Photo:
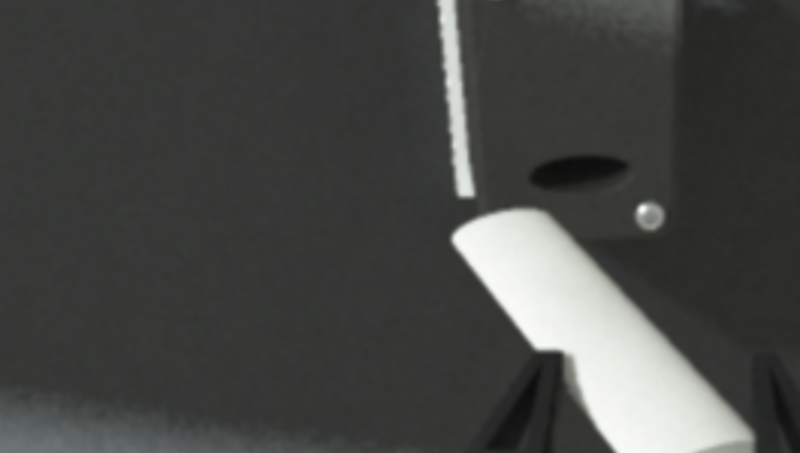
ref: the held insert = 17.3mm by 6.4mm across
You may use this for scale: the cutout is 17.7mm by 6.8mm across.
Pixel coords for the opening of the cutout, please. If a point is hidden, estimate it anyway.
(581, 175)

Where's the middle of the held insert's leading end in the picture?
(503, 230)

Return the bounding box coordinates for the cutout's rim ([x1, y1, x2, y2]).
[531, 156, 631, 194]

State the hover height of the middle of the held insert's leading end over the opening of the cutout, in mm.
11.3

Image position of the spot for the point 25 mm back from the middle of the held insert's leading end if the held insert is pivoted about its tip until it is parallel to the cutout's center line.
(518, 306)

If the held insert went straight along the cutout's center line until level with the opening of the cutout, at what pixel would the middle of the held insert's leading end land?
(498, 200)

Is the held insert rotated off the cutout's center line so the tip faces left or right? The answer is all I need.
Left

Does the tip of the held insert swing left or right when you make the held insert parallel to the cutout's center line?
Right

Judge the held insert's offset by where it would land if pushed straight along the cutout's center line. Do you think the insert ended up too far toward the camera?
No

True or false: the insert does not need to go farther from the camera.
True

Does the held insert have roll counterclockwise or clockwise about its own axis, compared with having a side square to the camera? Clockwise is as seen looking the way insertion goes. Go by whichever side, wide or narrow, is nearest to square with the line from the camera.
Clockwise

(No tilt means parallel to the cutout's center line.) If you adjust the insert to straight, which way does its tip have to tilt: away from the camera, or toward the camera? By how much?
Away from the camera, 4 degrees

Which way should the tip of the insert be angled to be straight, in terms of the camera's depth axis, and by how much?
Away from the camera, 4°
